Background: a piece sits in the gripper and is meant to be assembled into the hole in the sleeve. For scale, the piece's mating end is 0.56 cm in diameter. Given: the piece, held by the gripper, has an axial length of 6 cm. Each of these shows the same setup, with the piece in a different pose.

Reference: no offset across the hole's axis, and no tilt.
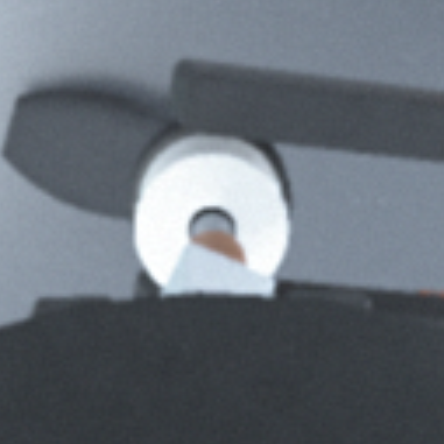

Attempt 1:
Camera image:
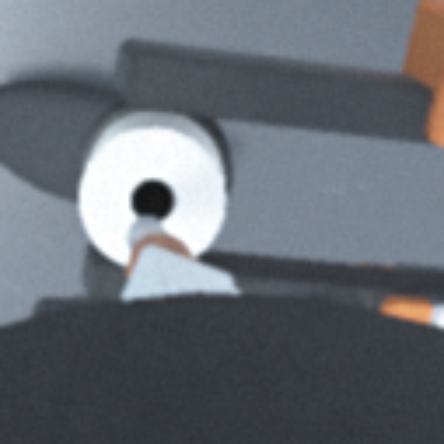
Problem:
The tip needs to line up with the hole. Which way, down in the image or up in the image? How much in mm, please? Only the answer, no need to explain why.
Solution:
Up, 1.8 mm

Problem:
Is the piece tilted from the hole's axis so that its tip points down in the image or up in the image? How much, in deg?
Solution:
0°

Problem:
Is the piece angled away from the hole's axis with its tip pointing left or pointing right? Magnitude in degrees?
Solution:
Left, 9°
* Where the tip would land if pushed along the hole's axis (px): (148, 213)
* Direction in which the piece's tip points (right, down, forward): [-0.10, -0.31, 0.94]

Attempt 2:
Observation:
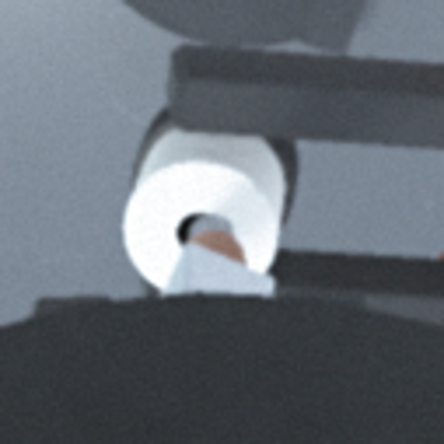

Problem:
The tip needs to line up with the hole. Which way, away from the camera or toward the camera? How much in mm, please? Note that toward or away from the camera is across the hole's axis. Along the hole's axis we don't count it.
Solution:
Away, 0.9 mm

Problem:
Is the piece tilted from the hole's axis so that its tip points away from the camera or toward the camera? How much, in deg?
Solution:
Away, 13°

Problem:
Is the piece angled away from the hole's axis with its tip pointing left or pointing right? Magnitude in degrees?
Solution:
Left, 4°
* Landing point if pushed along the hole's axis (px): (212, 231)
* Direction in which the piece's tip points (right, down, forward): [0.06, -0.32, 0.95]

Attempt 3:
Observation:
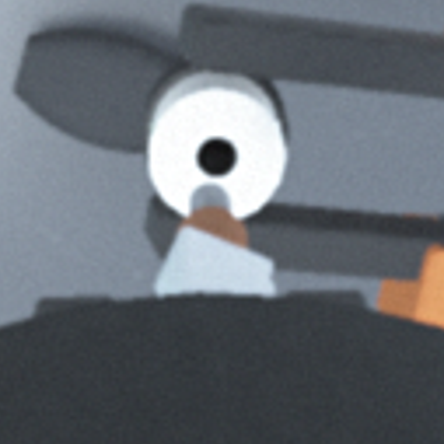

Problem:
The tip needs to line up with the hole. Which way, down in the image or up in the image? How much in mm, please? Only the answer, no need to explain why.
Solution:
Down, 1.3 mm

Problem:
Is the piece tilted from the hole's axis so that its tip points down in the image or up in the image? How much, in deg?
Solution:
Up, 3°

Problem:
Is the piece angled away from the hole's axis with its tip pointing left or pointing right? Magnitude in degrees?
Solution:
0°
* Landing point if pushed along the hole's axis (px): (207, 148)
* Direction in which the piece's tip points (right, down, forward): [0.05, -0.40, 0.91]

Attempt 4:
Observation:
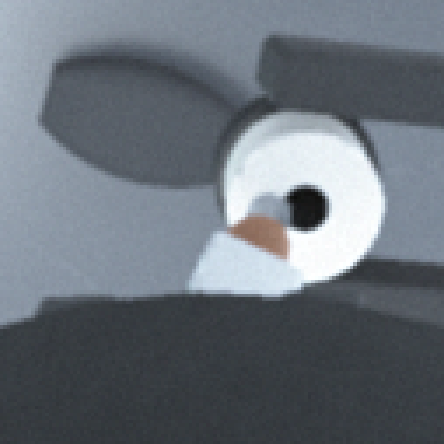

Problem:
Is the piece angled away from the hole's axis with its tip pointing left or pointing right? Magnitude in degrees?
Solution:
Right, 9°
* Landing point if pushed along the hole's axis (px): (268, 208)
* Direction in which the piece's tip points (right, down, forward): [0.20, -0.37, 0.91]

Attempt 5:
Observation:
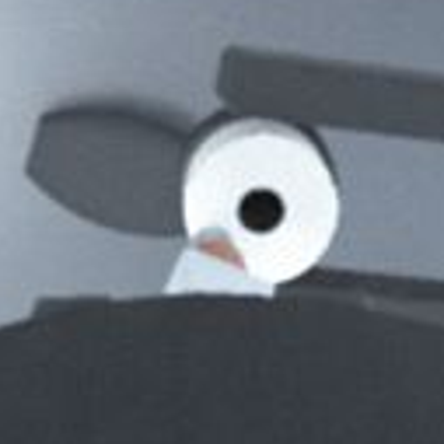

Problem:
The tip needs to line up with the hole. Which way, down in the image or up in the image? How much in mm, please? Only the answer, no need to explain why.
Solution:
Up, 3.6 mm

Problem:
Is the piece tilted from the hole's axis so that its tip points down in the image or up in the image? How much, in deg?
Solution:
0°

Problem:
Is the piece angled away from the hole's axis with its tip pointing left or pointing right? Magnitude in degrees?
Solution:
0°
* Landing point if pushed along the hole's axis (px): (211, 236)
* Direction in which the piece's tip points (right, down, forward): [0.06, -0.29, 0.96]

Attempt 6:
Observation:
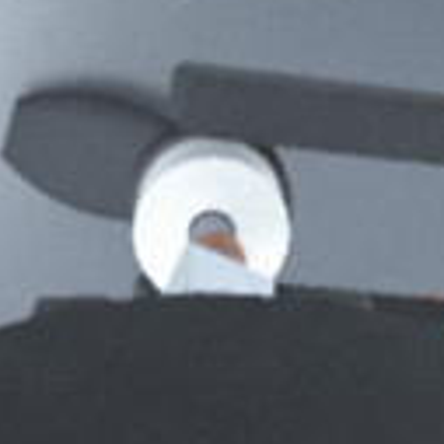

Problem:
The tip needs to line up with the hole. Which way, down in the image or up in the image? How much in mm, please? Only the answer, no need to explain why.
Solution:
Down, 0.1 mm

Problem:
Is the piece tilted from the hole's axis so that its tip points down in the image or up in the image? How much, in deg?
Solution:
0°

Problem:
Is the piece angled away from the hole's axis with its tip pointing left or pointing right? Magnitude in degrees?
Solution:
0°
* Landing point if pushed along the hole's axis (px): (211, 233)
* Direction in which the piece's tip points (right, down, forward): [0.06, -0.32, 0.95]

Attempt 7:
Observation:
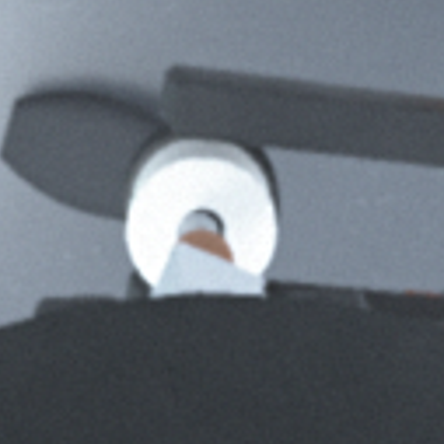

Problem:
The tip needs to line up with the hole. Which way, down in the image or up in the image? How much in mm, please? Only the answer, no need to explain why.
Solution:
Down, 1.6 mm

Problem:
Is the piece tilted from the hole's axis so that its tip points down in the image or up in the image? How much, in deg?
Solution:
0°

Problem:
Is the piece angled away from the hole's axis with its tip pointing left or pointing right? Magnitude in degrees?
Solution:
Left, 2°
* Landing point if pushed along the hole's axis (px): (196, 220)
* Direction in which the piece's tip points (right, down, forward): [0.02, -0.32, 0.95]
